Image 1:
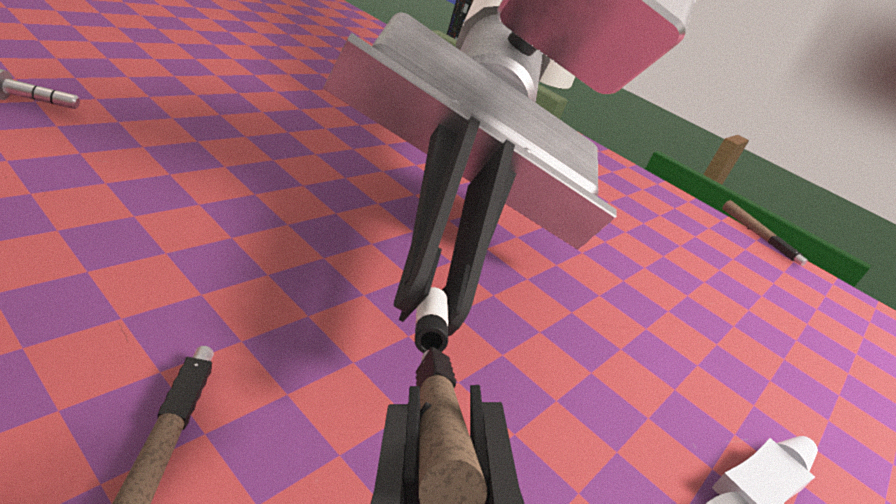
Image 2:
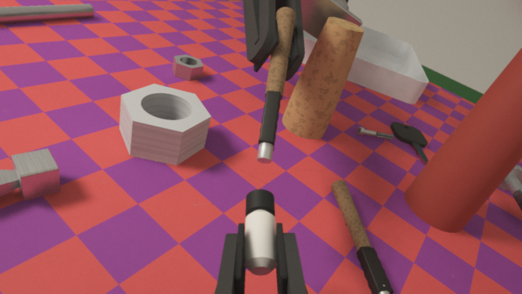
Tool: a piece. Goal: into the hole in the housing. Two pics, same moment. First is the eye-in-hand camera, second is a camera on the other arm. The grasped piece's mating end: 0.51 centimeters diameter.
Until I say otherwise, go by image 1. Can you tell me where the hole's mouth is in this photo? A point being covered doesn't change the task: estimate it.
(431, 341)
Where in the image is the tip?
(431, 359)
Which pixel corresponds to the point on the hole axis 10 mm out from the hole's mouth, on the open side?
(431, 363)
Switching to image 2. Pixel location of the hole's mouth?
(260, 197)
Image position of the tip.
(264, 160)
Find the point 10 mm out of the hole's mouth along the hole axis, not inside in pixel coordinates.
(259, 172)
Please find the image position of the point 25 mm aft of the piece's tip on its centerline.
(273, 98)
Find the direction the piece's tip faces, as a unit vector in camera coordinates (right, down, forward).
[-0.14, 0.89, -0.43]
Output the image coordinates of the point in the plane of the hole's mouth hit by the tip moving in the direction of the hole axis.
(264, 191)
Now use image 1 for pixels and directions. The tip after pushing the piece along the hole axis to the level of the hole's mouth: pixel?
(432, 331)
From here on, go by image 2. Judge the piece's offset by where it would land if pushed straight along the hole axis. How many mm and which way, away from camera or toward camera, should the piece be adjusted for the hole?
2.7 mm away from the camera.
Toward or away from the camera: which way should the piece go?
Away from the camera
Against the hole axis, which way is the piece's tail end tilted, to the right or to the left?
right
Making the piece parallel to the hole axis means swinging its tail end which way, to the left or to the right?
left
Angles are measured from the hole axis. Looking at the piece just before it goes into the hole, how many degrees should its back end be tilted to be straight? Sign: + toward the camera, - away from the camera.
-19°
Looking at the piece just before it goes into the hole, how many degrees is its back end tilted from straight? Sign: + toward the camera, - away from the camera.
+19°
